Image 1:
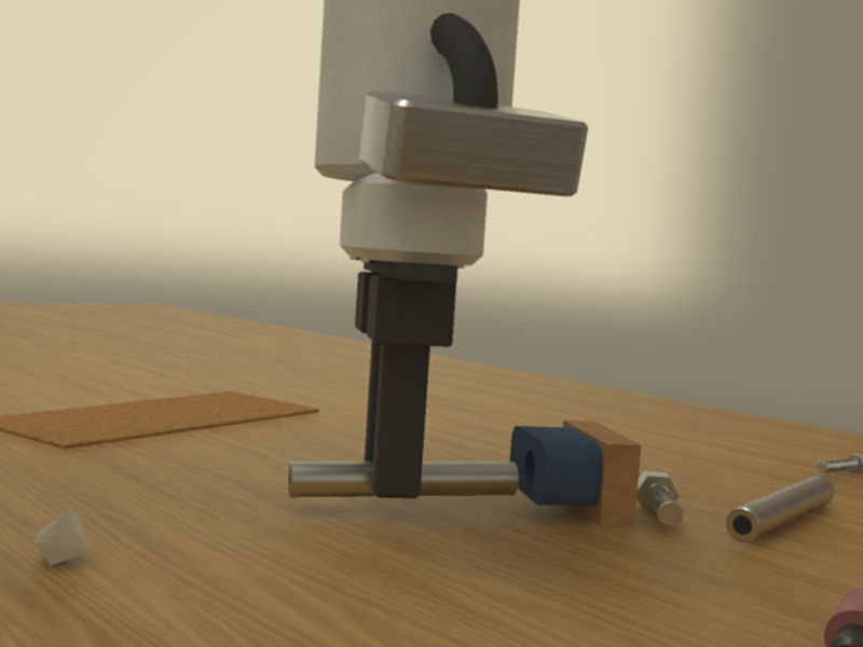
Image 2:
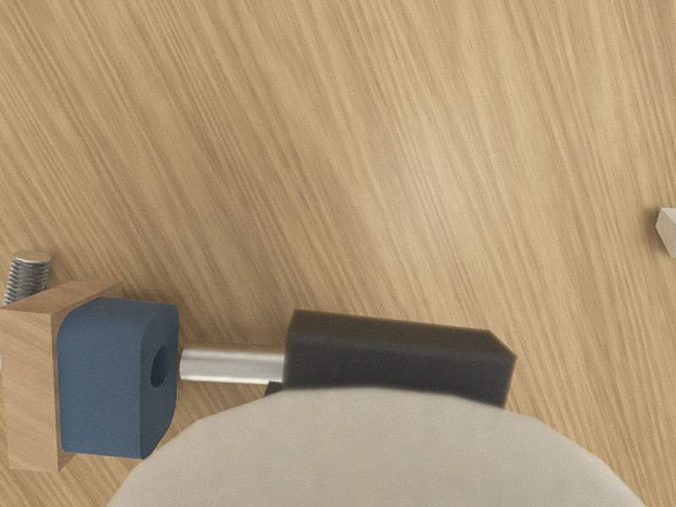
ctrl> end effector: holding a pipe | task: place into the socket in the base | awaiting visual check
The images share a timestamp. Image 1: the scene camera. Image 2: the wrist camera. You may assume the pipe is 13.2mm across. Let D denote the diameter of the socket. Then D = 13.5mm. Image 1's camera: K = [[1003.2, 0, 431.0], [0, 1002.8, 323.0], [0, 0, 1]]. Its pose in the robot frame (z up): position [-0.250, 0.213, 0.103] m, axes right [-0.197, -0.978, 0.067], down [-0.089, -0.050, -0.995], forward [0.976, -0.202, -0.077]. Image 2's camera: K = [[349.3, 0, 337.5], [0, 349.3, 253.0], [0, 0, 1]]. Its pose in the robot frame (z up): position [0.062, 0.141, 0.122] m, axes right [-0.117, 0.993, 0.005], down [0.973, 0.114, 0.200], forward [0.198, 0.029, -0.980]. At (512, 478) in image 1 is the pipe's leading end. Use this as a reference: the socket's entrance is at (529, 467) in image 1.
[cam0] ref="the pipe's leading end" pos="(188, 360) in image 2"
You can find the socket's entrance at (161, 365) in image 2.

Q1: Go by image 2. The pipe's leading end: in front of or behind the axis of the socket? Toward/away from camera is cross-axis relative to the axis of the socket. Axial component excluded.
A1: Behind
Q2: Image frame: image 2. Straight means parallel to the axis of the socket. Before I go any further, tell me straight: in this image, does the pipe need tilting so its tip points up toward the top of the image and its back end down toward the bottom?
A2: Yes
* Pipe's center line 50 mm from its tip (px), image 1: (389, 479)
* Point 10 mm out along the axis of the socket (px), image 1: (505, 466)
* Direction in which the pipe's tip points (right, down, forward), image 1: [0.97, 0.03, 0.25]
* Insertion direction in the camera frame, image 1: [0.98, 0.05, 0.20]
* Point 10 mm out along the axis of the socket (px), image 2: (192, 368)
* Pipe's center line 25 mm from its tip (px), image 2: (262, 364)
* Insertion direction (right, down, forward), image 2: [-0.99, -0.11, -0.03]
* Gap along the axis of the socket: 6.6 mm
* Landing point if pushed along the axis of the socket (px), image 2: (168, 358)
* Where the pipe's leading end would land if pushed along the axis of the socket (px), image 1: (528, 478)
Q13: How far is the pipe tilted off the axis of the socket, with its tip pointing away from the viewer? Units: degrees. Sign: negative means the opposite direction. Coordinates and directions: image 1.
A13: 2
